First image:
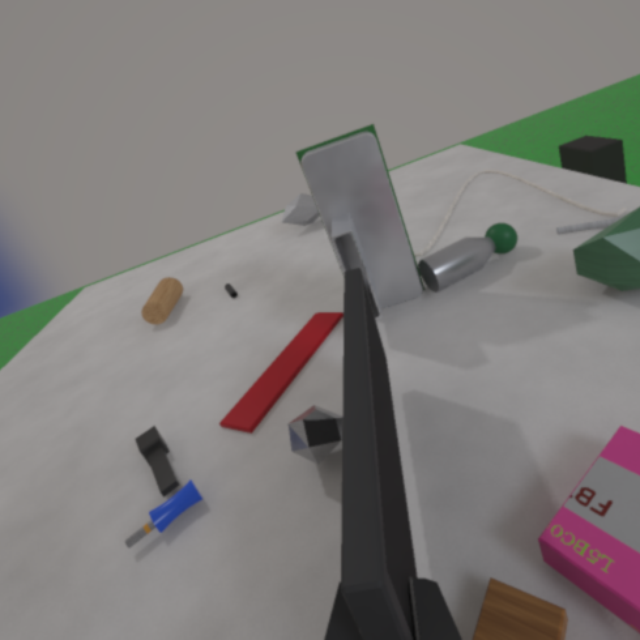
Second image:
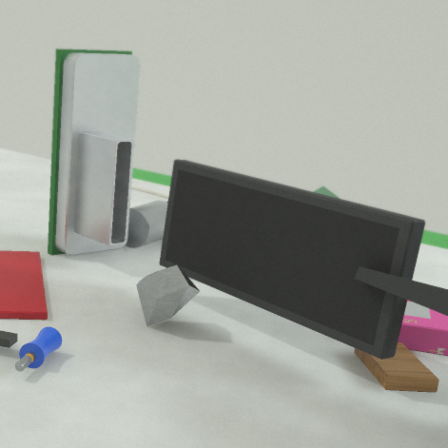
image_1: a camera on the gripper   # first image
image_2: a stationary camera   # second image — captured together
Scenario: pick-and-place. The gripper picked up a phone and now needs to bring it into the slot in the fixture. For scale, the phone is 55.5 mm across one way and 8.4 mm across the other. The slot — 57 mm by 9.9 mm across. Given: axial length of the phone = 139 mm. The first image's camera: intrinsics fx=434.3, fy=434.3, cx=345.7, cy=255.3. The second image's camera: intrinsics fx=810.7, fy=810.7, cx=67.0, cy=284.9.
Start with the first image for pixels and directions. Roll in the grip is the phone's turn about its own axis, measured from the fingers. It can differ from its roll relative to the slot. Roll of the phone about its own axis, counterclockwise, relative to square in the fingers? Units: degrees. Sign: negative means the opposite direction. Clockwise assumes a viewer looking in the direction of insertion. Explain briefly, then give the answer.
Across its tip, its midline runs from (359, 318) to (373, 315)
Square in the fingers, that would run from (359, 317) to (373, 317)
So it's rolled about 15° counterclockwise
Answer: 15
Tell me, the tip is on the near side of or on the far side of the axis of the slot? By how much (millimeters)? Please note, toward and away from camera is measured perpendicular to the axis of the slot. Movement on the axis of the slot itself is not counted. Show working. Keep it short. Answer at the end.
The first image: tip at (366, 317), slot at (358, 278)
The second image: tip at (171, 212), slot at (121, 193)
Let g be the gap along the axis, d the offset away from the first image's camera, and s the offset to the right in the first image
s ≈ 1.9 mm
In the first image it looks 19.5 mm out along the axis: 0.43 g + 0.9 d - 0.01 s = 19.5
In the second image it looks 27.8 mm out along the axis: 0.64 g + 0.07 d + 0.76 s = 27.8
Solving: g = 40.9 mm, d = 2.1 mm
Answer: far side, 2.1 mm
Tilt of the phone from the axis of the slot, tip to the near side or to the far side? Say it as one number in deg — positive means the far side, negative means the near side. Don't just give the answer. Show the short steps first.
If it were straight, the phone would be seen about 31° from end-on
It's seen about 31° from end-on
Its rear end leans 31 - 31 = 0°
Answer: 0
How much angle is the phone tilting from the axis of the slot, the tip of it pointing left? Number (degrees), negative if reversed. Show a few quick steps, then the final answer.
Tip at (366, 317)
50 mm back along its center line: (371, 383)
If it were straight, that would be at (375, 381)
The difference has a component of 3.4 px left
At about 2.54 px/mm, that's 3.4 / 2.54 = 1.3 mm
Its rear end leans asin(1.3 / 50) = 1° that way, so its tip points right
Answer: -1
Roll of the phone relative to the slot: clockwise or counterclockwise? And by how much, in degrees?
clockwise, 4 degrees
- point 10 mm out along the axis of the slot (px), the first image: (358, 286)
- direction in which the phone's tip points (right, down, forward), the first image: [0.00, -0.39, 0.92]
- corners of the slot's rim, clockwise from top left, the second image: (117, 142), (132, 141), (124, 242), (110, 244)
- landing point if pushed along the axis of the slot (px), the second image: (123, 197)
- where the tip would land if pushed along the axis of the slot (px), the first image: (361, 281)
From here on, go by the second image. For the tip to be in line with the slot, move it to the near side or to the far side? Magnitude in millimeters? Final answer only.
near side, 2.1 mm
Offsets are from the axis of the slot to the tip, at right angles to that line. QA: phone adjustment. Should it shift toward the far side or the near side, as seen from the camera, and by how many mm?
Near side, 2.1 mm
